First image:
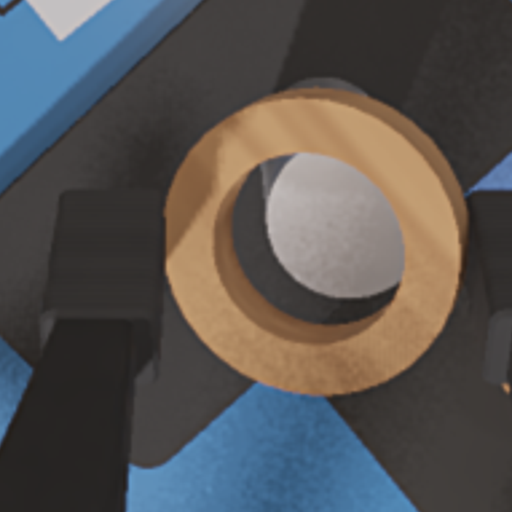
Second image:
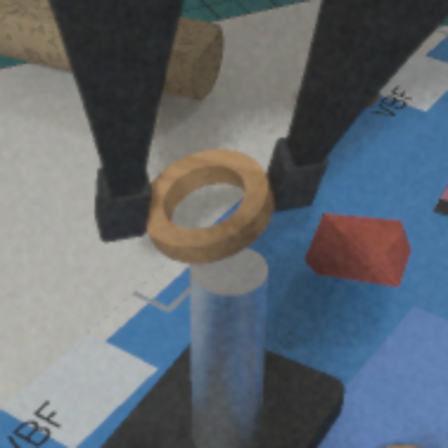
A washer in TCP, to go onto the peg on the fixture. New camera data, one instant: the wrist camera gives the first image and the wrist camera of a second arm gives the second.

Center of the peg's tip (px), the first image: [350, 217]
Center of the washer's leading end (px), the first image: [322, 234]
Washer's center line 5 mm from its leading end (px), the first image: [310, 246]
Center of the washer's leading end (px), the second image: [211, 214]
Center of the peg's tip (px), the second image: [229, 269]
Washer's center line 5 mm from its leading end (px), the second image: [205, 200]
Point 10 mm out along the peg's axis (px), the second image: [229, 237]
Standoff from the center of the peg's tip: 16.8 mm
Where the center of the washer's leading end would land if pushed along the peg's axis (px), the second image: [211, 268]
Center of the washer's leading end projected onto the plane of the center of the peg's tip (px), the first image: [314, 203]
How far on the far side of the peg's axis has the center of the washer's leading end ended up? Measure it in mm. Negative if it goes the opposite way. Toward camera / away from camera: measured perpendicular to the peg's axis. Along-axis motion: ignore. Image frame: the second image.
0.3
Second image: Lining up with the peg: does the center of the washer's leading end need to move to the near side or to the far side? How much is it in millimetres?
Near side, 0.3 mm
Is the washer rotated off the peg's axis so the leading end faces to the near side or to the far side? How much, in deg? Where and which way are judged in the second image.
Far side, 8.7°
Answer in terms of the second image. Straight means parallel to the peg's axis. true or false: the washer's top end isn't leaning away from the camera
true
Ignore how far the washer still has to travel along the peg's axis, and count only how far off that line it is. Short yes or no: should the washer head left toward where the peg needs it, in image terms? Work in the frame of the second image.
No
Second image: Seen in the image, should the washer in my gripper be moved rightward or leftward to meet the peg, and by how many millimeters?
Rightward, 4.4 mm
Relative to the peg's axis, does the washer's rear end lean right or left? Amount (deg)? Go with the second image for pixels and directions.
Left, 15.8°
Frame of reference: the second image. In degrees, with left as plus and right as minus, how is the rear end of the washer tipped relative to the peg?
+15.8°
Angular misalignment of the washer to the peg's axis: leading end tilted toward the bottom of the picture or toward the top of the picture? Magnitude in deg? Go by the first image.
Up, 3.5°
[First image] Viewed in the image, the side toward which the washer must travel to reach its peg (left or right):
Right
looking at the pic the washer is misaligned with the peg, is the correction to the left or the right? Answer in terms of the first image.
to the right
